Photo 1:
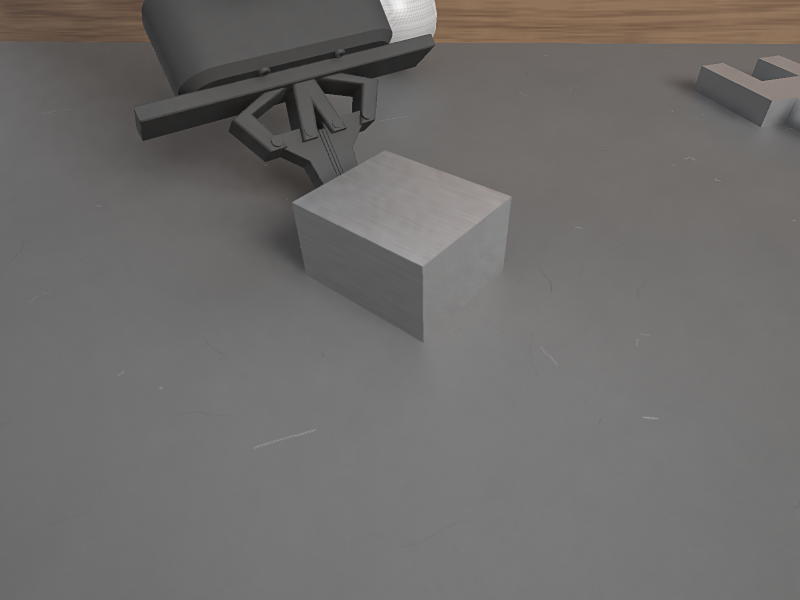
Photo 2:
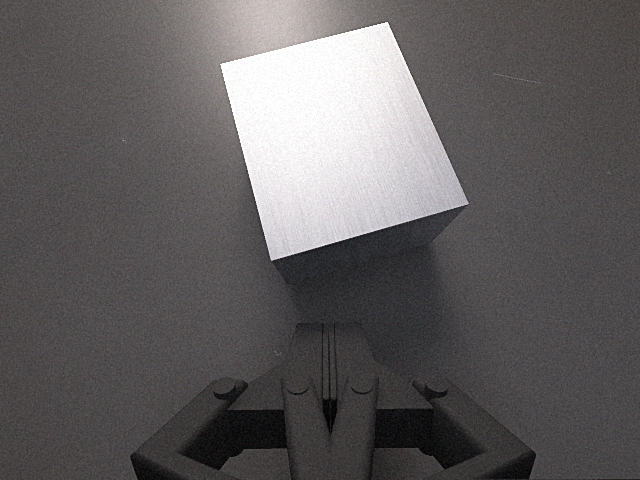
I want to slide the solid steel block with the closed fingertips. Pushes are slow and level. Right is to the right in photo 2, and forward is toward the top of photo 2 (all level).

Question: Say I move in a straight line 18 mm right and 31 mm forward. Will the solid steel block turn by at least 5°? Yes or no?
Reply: Yes
